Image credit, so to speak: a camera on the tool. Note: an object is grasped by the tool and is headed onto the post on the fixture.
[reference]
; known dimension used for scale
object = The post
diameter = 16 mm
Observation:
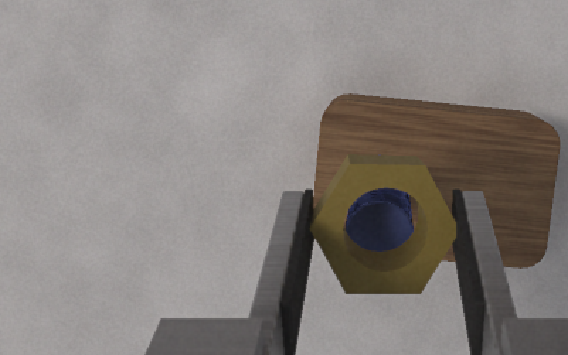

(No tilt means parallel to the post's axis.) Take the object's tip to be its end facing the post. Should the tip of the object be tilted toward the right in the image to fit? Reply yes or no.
yes
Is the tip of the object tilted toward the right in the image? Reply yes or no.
no
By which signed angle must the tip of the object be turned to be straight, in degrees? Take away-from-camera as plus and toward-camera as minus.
-3°
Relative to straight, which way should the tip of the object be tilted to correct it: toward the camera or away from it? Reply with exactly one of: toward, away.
toward
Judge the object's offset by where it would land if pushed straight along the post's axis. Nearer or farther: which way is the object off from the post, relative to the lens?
Nearer
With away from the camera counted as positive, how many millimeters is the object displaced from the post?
-6 mm
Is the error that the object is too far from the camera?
No
